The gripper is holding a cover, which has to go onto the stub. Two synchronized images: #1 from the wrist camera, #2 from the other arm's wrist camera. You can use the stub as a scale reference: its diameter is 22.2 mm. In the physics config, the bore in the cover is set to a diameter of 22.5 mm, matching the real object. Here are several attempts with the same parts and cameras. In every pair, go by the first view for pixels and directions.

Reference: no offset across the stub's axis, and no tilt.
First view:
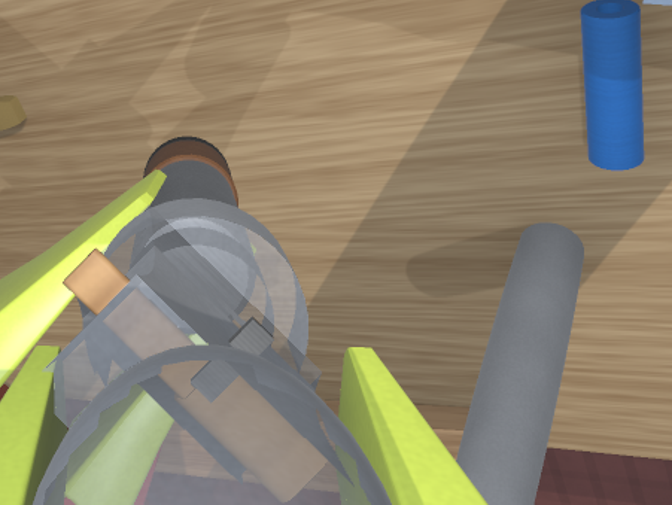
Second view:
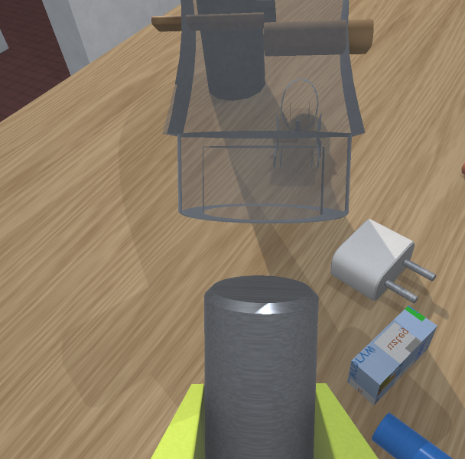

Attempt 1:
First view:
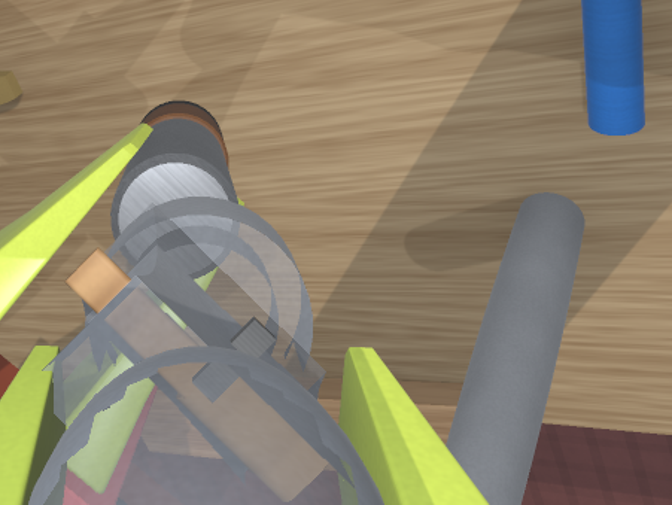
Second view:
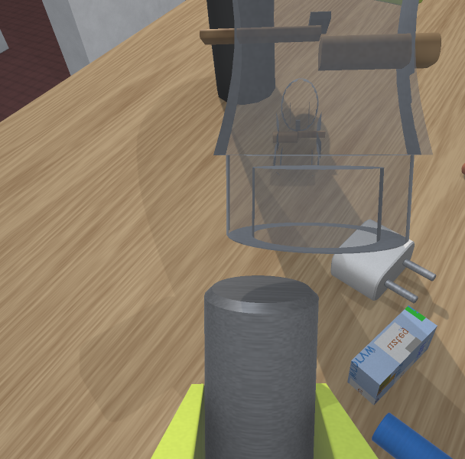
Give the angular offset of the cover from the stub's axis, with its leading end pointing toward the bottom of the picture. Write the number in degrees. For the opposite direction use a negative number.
0
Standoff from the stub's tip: 11.3 mm

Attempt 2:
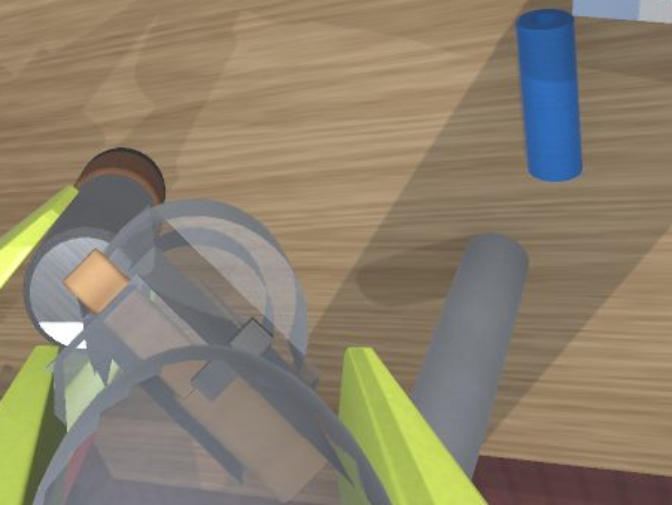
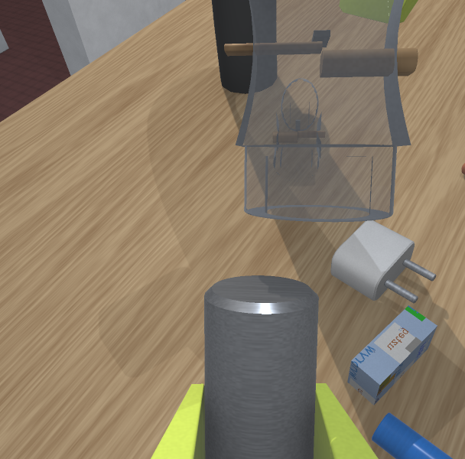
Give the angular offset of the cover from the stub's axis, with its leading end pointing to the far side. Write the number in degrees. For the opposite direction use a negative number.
0
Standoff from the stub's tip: 13.2 mm

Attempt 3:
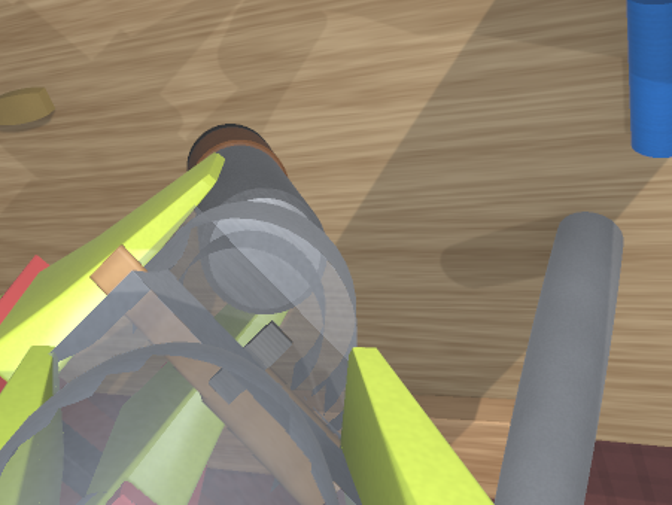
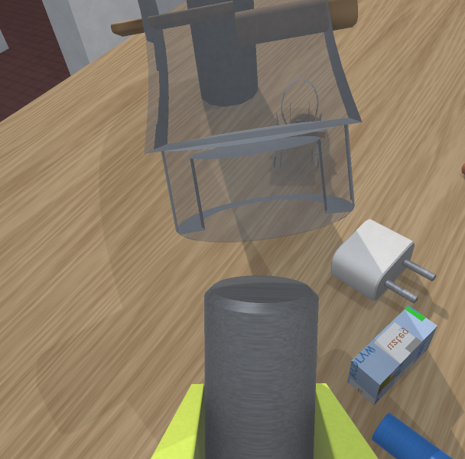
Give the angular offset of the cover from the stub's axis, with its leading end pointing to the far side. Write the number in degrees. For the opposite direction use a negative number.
4
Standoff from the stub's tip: 14.9 mm
